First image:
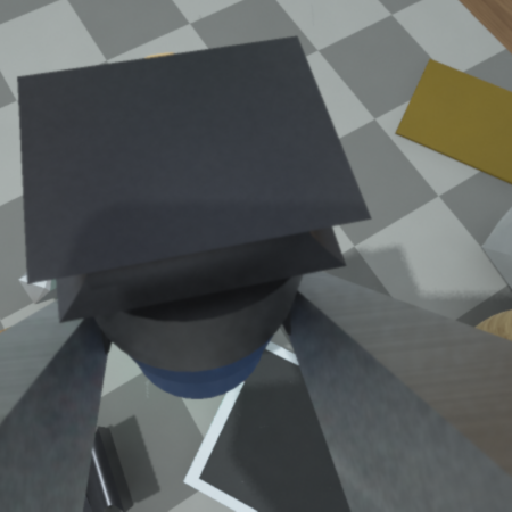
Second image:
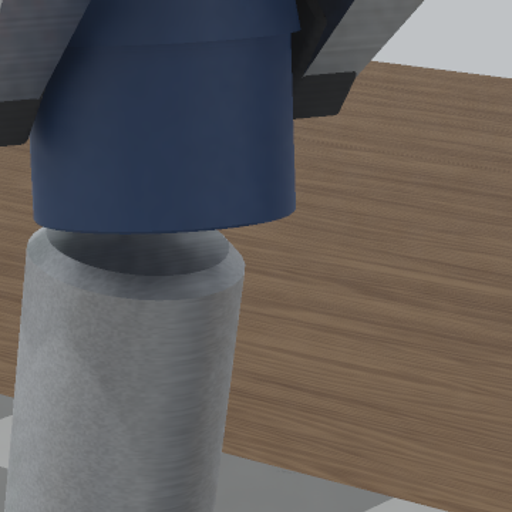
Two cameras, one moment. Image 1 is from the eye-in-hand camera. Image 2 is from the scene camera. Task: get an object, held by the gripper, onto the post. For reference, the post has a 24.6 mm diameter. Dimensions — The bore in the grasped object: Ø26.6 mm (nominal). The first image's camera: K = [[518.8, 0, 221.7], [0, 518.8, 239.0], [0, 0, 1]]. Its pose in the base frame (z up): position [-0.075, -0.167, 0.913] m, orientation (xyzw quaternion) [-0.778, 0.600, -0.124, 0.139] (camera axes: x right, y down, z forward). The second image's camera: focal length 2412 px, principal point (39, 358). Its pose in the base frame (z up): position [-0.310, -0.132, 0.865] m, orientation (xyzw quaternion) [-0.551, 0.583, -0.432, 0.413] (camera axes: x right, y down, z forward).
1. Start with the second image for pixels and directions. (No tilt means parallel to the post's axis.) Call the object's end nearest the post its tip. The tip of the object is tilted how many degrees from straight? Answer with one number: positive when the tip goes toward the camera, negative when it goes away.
+14°
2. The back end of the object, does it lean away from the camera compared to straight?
Yes
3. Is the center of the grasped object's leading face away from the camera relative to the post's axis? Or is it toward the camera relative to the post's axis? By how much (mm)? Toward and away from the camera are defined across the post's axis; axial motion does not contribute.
4.9 mm toward
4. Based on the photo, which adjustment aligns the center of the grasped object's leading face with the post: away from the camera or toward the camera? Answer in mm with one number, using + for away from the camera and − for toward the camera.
4.9
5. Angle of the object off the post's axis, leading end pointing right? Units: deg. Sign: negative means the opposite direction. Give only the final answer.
8
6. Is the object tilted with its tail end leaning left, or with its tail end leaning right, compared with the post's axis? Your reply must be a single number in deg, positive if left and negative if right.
8
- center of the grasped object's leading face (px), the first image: (198, 330)
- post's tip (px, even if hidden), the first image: (195, 305)
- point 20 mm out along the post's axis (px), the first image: (196, 297)
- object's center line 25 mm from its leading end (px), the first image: (194, 284)
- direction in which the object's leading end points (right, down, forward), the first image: [-0.01, 0.46, 0.89]
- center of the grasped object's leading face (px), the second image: (164, 215)
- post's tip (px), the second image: (137, 239)
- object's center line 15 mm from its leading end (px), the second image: (159, 77)
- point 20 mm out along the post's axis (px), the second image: (155, 68)
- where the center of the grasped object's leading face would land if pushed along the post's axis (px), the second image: (159, 258)
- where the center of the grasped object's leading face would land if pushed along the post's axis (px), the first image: (197, 330)
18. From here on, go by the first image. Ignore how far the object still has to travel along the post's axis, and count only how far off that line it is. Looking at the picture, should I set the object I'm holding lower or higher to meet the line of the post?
higher
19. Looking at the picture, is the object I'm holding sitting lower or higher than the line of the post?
lower
